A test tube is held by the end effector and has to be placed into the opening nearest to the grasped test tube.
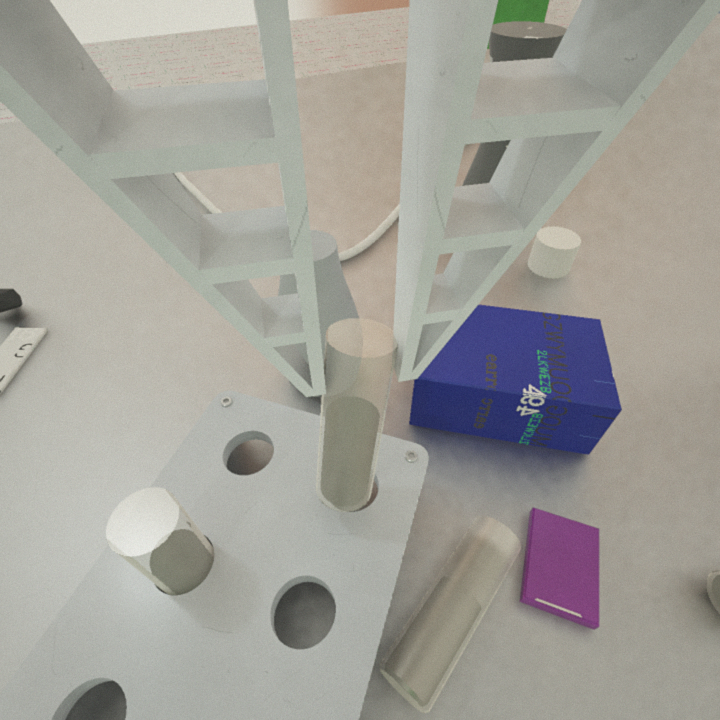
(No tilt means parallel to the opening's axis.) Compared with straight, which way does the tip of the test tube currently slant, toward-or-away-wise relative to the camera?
Toward the camera

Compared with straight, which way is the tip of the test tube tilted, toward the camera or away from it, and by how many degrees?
Toward the camera, 11.6°

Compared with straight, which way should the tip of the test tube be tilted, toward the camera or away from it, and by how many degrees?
Away from the camera, 11.6°

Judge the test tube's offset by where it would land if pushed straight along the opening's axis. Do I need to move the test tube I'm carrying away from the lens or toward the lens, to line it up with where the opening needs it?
I need to move it away from the lens.

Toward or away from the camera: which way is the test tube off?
Toward the camera

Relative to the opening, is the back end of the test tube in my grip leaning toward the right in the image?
Yes

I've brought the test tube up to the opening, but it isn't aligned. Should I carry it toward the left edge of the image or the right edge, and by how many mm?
The right edge, 2.5 mm
